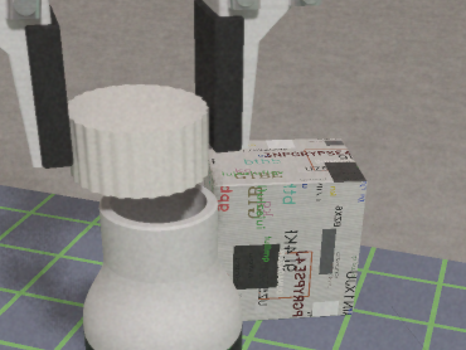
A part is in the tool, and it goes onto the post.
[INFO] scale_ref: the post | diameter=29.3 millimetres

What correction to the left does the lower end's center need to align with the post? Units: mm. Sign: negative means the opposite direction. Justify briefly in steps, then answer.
Lower end at x=140, y=169, post at x=158, y=201
Gap along the axis ≈ 7.0 mm
Pushed straight on, it lands at x=141, y=194
Its miss has a component of 16.6 px to the left
Scale that way ≈ 4.03 px/mm
Offset = 16.6 / 4.03 = 4.1 mm
So: -4.1

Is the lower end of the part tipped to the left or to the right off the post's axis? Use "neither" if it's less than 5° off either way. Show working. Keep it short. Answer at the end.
Lower end at x=140, y=169
10 mm back along its center line: x=138, y=130
If it were straight, that would be at x=138, y=130
The difference has a component of 0.0 px to the right
At about 4.2 px/mm, that's 0.0 / 4.2 = 0.0 mm
Its top leans asin(0.0 / 10) = 0° that way
So: neither

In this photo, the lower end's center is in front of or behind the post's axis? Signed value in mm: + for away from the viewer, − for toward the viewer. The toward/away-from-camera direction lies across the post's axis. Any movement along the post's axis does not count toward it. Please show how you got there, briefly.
Lower end at x=140, y=169, post at x=158, y=201
Gap along the axis ≈ 7.0 mm
Pushed straight on, it lands at x=141, y=194
Its miss has a component of 6.7 px away from the viewer
Scale that way ≈ 1.74 px/mm
Offset = 6.7 / 1.74 = 3.9 mm
So: 3.9

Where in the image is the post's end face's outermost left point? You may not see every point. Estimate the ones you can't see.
x=101, y=202

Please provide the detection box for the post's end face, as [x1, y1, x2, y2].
[101, 177, 214, 227]

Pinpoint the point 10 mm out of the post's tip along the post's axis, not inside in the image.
x=157, y=163

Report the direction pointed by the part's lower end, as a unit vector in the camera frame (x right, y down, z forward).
[-0.03, 0.83, 0.55]

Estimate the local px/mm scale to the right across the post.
4.1

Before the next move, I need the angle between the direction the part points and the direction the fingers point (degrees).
0°
